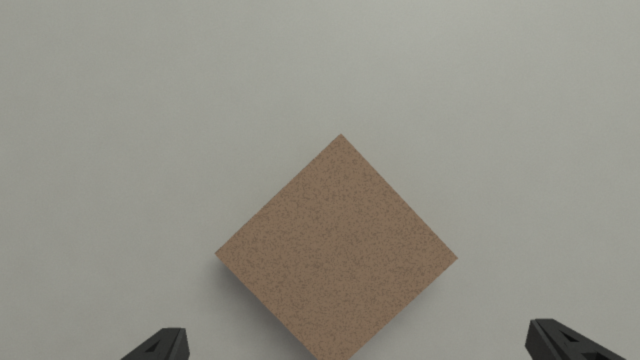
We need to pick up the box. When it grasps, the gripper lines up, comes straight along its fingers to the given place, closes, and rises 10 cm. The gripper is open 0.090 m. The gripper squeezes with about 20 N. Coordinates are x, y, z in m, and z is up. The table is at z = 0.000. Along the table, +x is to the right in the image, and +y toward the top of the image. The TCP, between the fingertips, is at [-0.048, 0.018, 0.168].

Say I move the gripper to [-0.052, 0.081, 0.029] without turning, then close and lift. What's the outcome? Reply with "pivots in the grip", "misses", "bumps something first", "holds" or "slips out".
slips out
